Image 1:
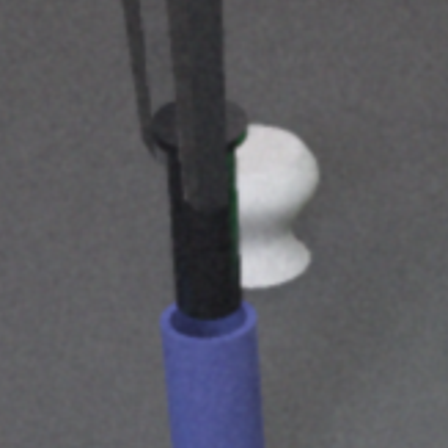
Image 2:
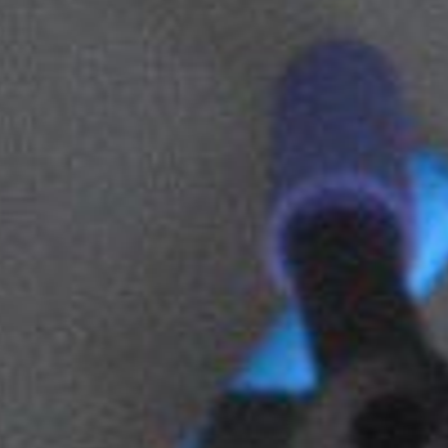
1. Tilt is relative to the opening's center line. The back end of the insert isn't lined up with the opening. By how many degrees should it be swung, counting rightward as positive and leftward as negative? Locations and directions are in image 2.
-6°

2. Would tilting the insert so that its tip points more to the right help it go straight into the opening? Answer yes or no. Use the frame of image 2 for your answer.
yes

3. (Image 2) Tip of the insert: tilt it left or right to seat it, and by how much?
Right by 6°
